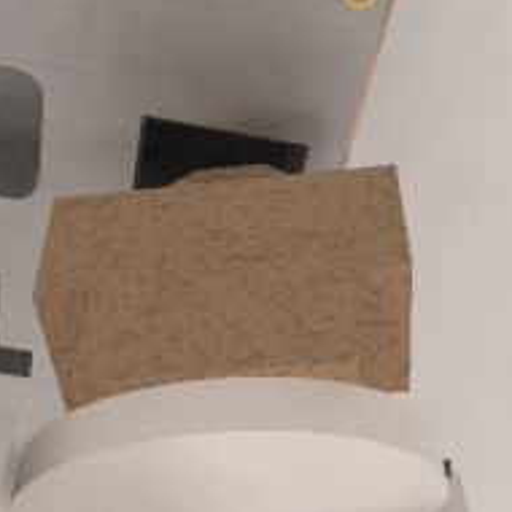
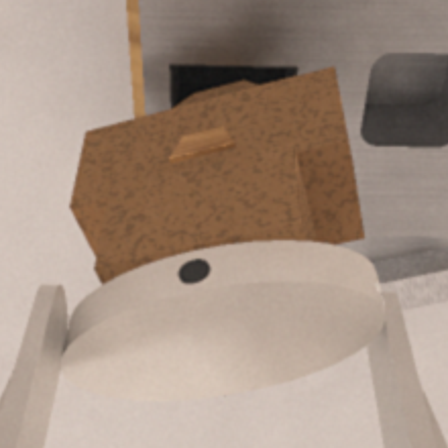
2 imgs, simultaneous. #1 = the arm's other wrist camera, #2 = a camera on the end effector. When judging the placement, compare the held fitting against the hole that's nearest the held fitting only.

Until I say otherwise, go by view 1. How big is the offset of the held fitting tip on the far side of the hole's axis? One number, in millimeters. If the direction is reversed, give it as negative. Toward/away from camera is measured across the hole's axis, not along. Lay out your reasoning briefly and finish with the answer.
View 1: tip at [231, 182], hole at [218, 173]
View 2: tip at [222, 98], hole at [232, 98]
Let g be the gap along the axis, d the offset away from view 1's camera, and s the offset to the right in view 1
s ≈ 2.6 mm
In view 1 it looks 1.5 mm out along the axis: 0.46 g + 0.89 d - 0.01 s = 1.5
In view 2 it looks -0.1 mm out along the axis: 0.47 g - 0.88 d + 0.11 s = -0.1
Solving: g = 1.2 mm, d = 1.1 mm
=> 1.1
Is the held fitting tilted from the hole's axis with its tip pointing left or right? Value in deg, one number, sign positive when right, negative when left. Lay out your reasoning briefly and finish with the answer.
Tip at [231, 182]
50 mm back along its center line: [228, 336]
If it were straight, that would be at [228, 336]
The difference has a component of 0.0 px left
At about 6.33 px/mm, that's 0.0 / 6.33 = 0.0 mm
Its rear end leans asin(0.0 / 50) = 0° that way
=> 0
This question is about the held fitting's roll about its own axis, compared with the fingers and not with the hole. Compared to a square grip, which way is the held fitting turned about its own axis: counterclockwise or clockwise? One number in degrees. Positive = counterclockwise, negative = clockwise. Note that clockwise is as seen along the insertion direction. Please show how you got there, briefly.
Across its tip, its midline runs from [197, 185] to [265, 178]
Square in the fingers, that would run from [198, 176] to [264, 188]
So it's rolled about 17° counterclockwise
=> 17
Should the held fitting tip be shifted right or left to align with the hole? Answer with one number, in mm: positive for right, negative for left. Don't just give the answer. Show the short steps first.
Tip at [231, 182], hole at [218, 173]
Gap along the axis ≈ 1.2 mm
Pushed straight in, it lands at [231, 179]
Its miss has a component of 13.4 px right
Scale that way ≈ 5.14 px/mm
Offset = 13.4 / 5.14 = 2.6 mm
=> -2.6
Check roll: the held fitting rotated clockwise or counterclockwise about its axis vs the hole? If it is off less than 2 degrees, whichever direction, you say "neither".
counterclockwise
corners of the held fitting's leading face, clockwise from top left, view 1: [195, 170], [264, 163], [266, 193], [200, 199]
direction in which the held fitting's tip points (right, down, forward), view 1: [0.01, -0.71, 0.71]
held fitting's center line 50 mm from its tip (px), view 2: [219, 215]
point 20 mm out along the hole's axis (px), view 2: [232, 139]
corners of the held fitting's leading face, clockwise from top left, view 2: [193, 93], [244, 80], [250, 102], [201, 114]
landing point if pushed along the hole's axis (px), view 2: [222, 95]
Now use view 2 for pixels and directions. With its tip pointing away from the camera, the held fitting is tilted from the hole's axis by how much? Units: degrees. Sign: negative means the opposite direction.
0
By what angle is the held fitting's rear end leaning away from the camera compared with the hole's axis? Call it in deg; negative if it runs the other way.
0
